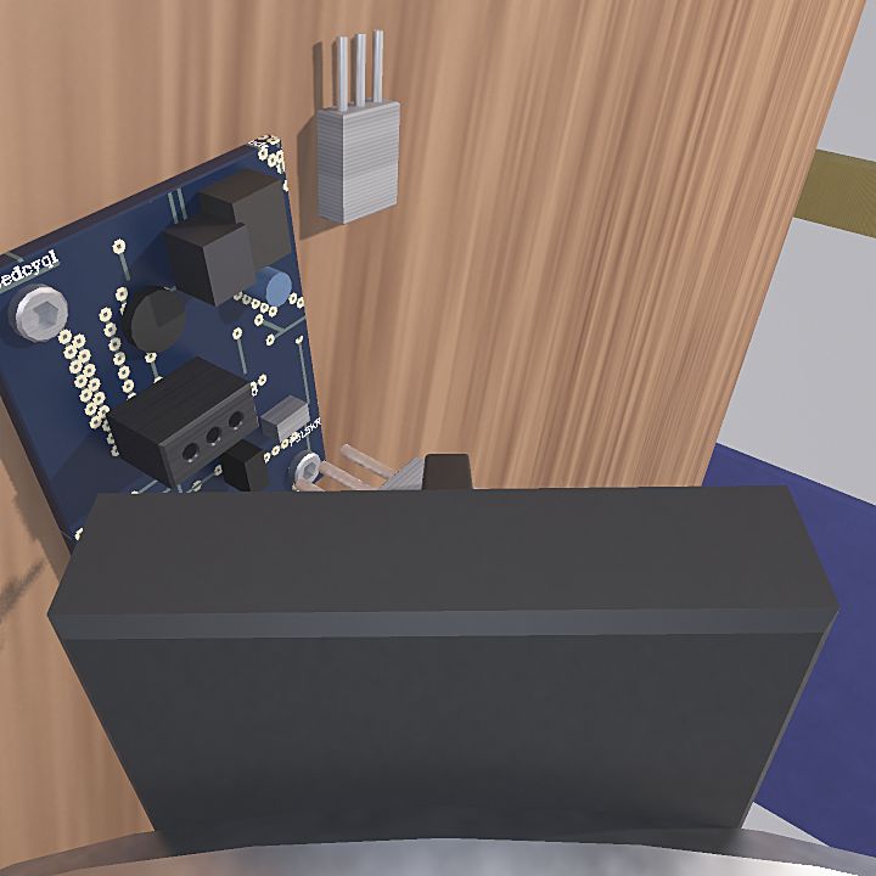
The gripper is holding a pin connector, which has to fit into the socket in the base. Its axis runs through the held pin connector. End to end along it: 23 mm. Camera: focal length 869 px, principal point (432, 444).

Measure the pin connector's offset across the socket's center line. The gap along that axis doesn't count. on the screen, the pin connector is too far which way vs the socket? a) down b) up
b
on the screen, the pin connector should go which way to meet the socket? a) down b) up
a
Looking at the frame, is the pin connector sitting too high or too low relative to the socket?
Too high
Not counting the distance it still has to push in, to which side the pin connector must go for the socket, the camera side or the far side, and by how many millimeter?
To the camera side, 2.2 mm.
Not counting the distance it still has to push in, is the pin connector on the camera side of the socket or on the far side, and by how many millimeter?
On the far side, 2.2 mm.
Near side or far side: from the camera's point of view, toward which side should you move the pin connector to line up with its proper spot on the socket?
Near side
